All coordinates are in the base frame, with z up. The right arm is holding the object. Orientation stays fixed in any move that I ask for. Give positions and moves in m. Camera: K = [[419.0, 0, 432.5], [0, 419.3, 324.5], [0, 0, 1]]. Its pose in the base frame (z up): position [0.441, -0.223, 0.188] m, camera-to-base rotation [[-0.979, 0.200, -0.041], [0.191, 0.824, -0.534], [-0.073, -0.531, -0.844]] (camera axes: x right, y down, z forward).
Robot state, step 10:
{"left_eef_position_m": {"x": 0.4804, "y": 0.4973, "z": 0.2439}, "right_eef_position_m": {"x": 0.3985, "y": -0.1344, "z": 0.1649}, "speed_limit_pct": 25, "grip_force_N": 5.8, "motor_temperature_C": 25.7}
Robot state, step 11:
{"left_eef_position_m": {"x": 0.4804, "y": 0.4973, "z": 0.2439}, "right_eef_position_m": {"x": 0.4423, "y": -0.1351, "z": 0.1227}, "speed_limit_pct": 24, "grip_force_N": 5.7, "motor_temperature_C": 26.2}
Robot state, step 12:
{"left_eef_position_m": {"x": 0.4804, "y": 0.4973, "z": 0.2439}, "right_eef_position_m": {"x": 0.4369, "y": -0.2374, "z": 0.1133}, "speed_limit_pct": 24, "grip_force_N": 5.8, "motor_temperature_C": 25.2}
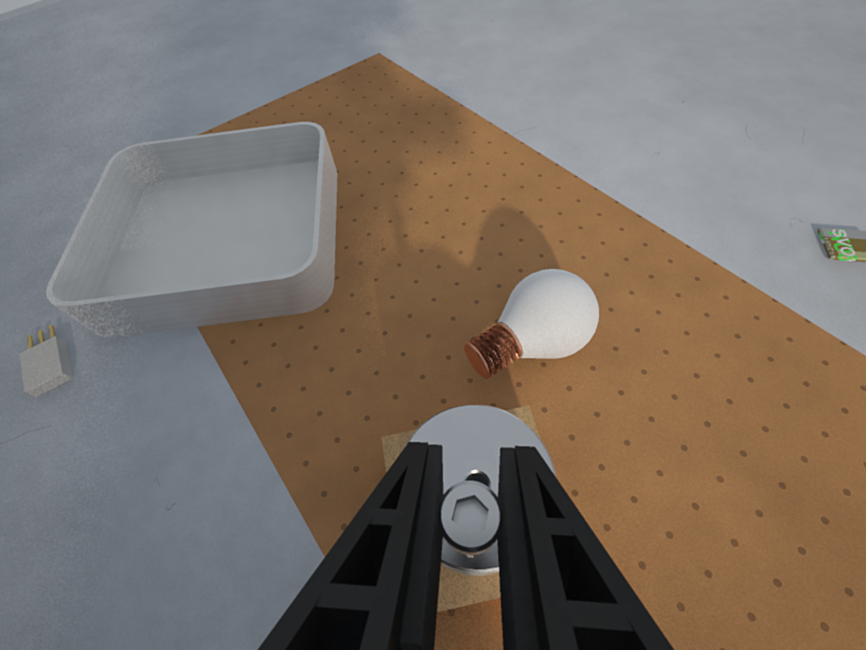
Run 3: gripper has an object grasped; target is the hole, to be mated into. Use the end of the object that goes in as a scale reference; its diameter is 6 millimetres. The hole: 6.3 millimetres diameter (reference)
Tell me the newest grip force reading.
5.8 N
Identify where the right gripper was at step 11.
{"x": 0.4423, "y": -0.1351, "z": 0.1227}
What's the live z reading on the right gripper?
0.1133
